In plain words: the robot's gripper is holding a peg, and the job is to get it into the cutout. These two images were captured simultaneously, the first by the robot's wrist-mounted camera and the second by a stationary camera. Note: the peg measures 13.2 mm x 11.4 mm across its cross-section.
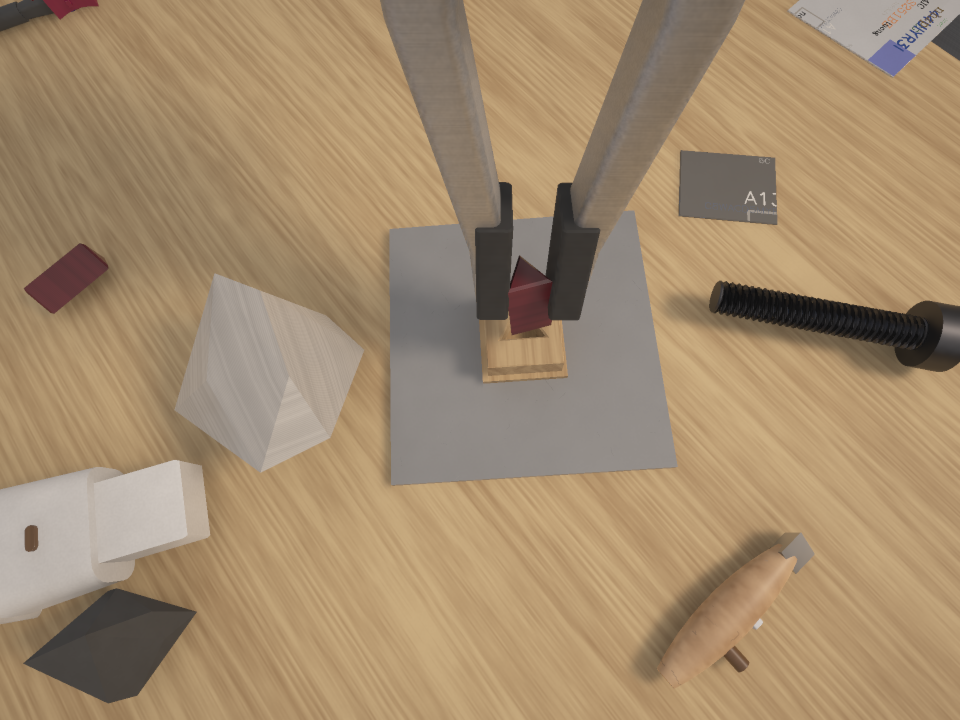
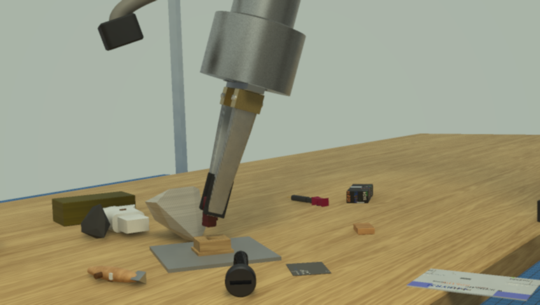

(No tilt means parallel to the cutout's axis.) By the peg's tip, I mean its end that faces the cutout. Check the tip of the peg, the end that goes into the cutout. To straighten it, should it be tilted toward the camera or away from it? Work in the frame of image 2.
Away from it
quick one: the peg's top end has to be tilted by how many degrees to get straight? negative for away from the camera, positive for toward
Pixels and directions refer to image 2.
+5°
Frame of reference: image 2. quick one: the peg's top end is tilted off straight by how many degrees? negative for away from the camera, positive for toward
-5°
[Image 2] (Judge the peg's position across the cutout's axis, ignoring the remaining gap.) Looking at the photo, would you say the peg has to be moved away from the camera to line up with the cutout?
Yes
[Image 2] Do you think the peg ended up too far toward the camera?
Yes
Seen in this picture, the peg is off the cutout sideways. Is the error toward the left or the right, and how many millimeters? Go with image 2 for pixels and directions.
Toward the left, 2 mm
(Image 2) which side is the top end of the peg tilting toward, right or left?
right
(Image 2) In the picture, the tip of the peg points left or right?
left
